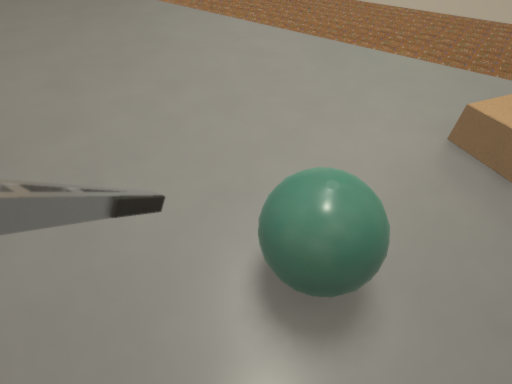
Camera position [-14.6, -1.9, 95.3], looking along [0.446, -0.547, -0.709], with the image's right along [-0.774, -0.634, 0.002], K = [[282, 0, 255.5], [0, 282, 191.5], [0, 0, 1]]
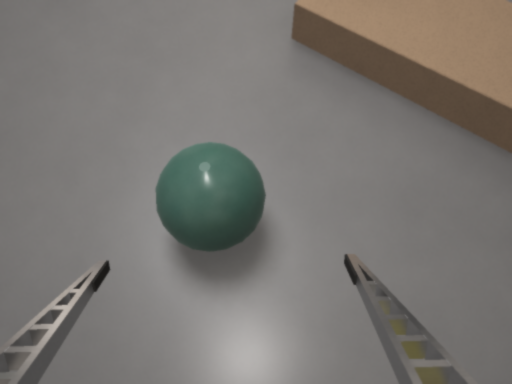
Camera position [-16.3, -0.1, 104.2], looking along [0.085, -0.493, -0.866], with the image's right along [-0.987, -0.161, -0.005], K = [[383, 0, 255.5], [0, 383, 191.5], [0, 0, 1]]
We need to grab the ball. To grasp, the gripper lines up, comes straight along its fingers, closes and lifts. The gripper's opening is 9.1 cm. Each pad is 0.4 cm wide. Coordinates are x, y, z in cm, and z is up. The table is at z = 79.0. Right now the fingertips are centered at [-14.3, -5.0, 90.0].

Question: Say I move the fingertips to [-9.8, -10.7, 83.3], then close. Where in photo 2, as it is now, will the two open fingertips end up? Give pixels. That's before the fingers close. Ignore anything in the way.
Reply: [109, 203] and [255, 199]

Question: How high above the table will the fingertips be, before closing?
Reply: 4.3 cm

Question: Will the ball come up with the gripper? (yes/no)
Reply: no
